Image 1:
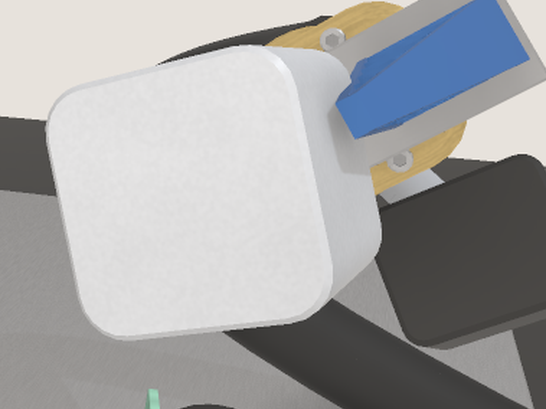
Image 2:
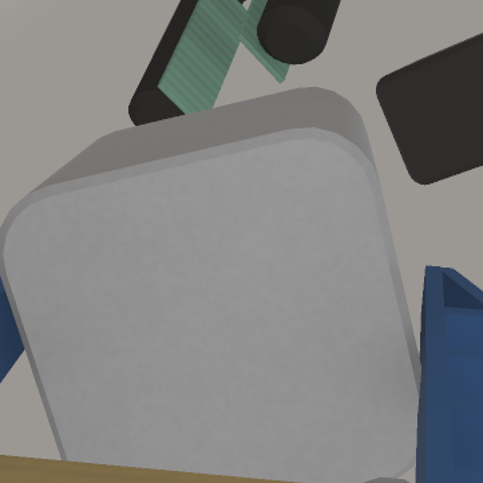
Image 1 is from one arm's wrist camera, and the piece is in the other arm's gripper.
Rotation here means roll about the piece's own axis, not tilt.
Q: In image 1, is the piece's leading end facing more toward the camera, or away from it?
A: toward
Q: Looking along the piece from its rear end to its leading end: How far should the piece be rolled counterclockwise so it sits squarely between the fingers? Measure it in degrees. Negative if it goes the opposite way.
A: -17
